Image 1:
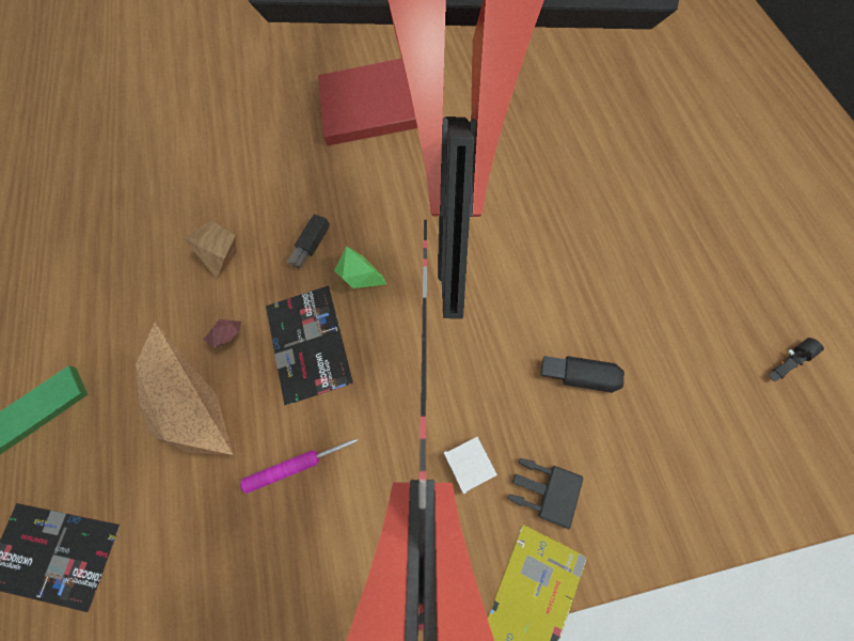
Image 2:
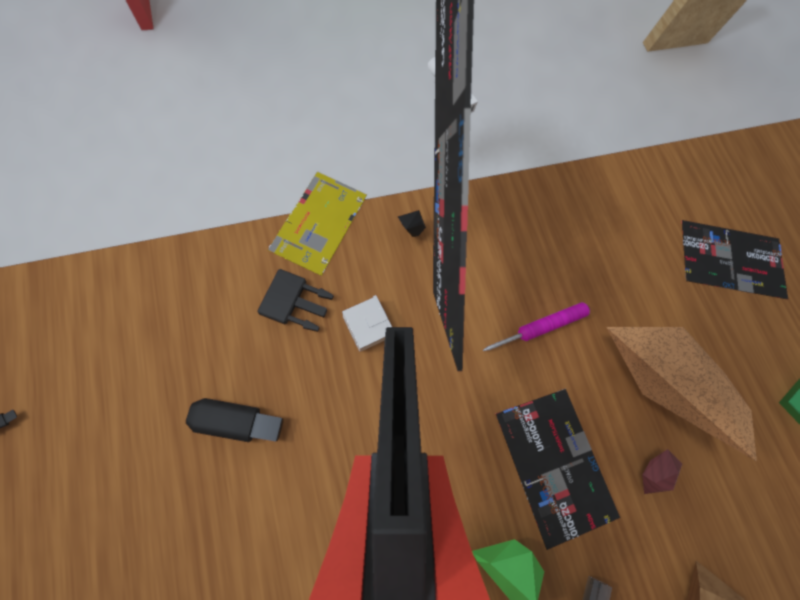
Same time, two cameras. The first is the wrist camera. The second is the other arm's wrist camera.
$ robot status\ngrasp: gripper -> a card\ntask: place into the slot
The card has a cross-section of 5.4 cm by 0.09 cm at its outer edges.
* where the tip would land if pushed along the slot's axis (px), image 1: [425, 286]
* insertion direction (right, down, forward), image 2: [0.00, 0.92, 0.39]
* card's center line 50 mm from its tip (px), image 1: [423, 413]
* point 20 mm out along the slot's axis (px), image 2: [399, 301]
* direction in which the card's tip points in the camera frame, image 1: [0.00, -0.60, 0.80]
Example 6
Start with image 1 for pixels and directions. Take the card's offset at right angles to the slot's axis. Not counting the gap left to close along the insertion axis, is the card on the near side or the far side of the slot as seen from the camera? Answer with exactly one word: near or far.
far
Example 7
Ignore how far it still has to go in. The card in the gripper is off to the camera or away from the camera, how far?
Away from the camera, 17.0 mm.
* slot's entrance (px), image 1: [457, 237]
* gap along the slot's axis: 7.4 mm
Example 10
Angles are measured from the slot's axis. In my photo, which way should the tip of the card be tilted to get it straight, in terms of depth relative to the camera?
Away from the camera
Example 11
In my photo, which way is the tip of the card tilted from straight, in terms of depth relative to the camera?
Toward the camera
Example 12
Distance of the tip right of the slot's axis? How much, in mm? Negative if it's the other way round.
-11.3
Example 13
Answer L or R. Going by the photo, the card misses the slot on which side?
L
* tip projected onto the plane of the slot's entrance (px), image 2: [442, 349]
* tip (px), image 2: [443, 321]
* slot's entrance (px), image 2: [399, 394]
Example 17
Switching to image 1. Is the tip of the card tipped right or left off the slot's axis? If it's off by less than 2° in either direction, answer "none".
none
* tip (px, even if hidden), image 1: [424, 296]
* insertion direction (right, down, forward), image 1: [0.01, -0.49, 0.87]
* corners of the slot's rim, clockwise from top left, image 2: [394, 330], [404, 330], [408, 516], [389, 516]
